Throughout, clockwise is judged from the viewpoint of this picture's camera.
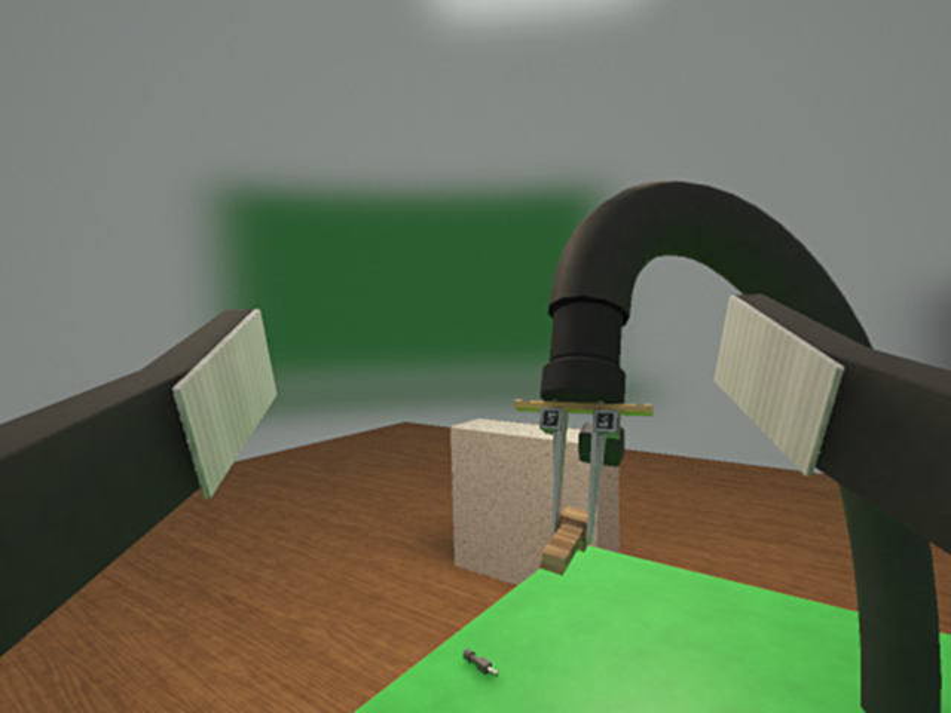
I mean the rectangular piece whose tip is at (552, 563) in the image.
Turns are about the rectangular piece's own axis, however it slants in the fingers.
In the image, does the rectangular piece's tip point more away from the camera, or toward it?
Toward
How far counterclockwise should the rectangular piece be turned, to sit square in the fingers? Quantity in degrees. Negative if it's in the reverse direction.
+11
